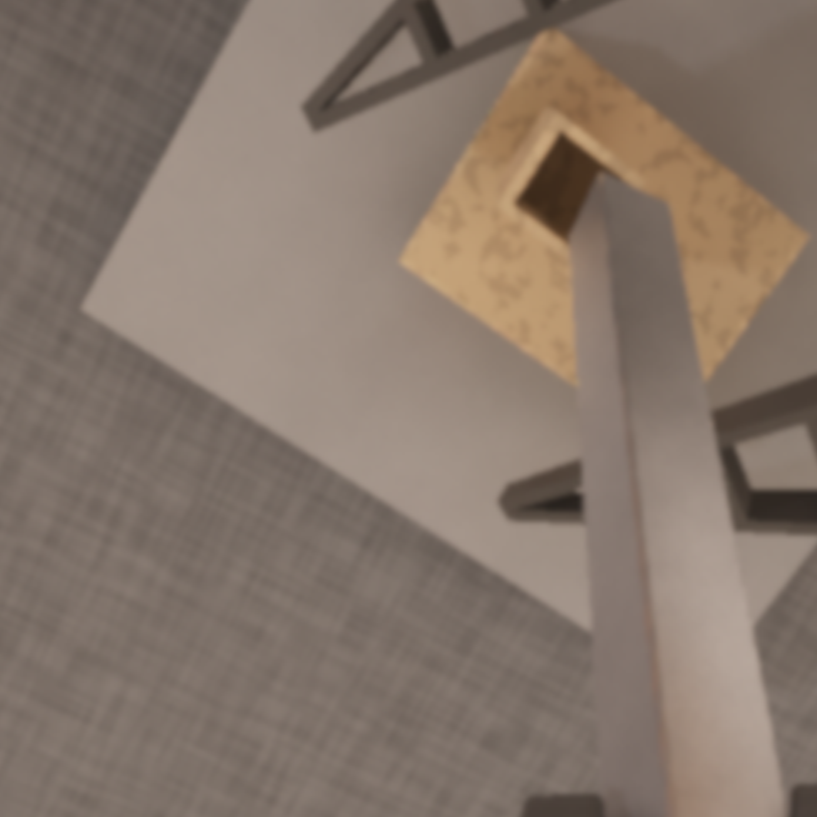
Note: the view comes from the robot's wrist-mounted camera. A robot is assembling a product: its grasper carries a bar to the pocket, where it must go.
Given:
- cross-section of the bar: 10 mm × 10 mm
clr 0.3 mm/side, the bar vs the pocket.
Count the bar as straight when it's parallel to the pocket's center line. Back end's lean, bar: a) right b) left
b
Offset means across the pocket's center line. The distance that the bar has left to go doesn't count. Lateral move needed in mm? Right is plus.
-5.7 mm
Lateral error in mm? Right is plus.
5.7 mm
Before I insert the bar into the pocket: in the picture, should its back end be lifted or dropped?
Lifted
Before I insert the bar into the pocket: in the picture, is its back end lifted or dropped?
Dropped
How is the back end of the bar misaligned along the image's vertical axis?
Tilted down
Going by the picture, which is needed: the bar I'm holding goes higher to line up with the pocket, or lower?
higher
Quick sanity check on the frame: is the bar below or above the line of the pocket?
Below
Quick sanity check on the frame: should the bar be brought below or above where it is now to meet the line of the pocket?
Above
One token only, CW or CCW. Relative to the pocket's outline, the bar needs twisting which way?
CW
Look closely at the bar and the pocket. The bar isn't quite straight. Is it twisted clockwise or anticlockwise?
anticlockwise
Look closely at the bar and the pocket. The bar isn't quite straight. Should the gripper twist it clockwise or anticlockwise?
clockwise
